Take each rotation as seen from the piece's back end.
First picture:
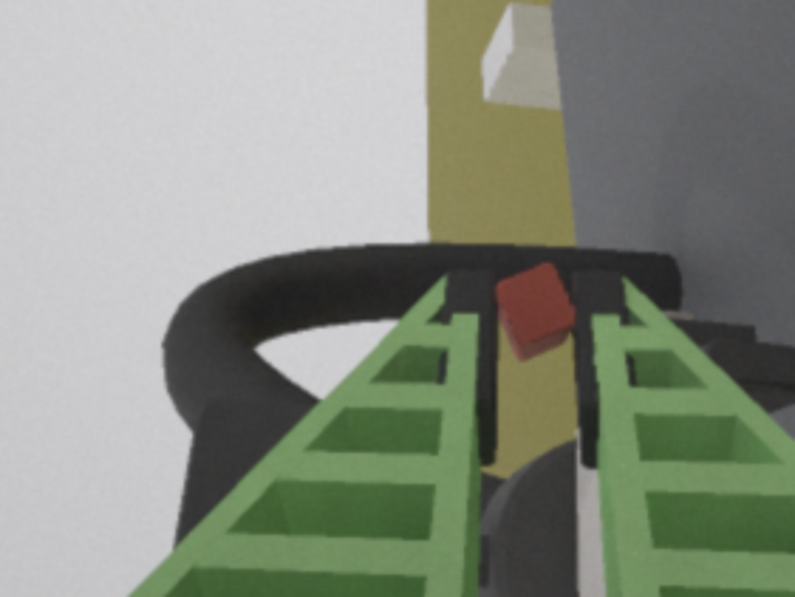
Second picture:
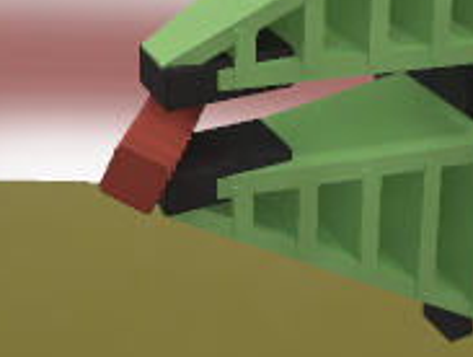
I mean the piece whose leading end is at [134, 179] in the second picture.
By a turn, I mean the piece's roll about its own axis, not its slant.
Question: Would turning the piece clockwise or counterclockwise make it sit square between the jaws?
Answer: clockwise
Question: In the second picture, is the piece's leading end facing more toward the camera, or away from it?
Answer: toward
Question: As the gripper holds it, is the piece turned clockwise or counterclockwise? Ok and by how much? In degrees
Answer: counterclockwise, 23 deg
